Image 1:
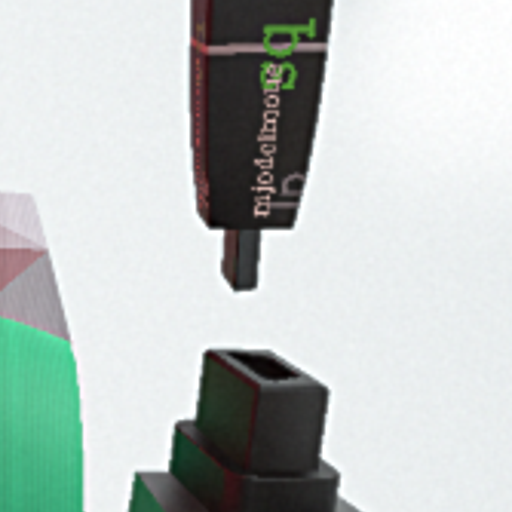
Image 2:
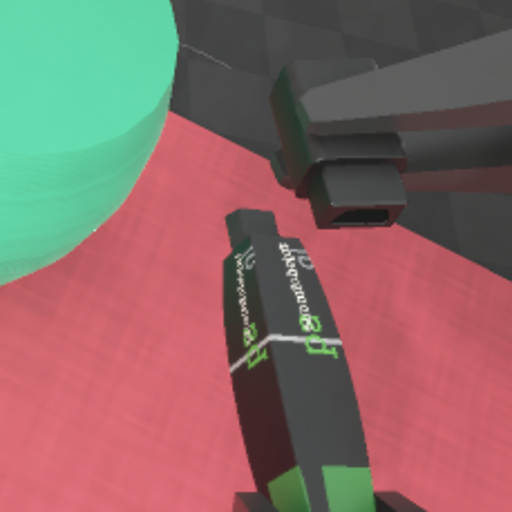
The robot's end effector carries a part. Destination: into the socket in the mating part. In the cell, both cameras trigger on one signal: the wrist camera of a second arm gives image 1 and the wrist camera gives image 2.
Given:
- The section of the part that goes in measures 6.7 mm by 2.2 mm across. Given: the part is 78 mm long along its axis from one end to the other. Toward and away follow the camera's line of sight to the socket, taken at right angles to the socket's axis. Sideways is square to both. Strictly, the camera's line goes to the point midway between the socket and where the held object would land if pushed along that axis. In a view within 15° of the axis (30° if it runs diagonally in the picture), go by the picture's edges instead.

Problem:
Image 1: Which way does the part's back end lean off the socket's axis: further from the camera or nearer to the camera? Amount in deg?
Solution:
Nearer, 2°

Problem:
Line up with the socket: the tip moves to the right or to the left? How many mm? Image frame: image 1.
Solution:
Right, 2.6 mm

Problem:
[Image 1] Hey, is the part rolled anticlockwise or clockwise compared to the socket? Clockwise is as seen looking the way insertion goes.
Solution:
Clockwise

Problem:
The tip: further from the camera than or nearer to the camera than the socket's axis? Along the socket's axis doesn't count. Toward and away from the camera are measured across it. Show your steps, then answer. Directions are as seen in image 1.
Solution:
Image 1: tip at [239, 282], socket at [264, 365]
Image 2: tip at [252, 214], socket at [362, 217]
Let g be the gap along the axis, d the offset away from image 1's camera, and s the offset to the right in image 1
s ≈ -2.6 mm
In image 1 it looks 6.8 mm out along the axis: 0.97 g + 0.26 d = 6.8
In image 2 it looks -4.6 mm out along the axis: 0.83 g - 0.45 d - 0.31 s = -4.6
Solving: g = 2.5 mm, d = 16.7 mm
Answer: Further

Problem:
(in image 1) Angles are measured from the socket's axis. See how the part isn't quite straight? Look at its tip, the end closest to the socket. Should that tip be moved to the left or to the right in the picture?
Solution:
Left
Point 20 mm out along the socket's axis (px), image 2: [402, 346]
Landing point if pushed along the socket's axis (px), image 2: [248, 198]
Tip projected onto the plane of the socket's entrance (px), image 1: [236, 311]

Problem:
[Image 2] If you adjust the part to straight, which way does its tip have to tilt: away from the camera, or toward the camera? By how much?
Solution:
Away from the camera, 4 degrees

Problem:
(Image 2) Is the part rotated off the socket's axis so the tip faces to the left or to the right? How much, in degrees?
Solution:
Right, 1°
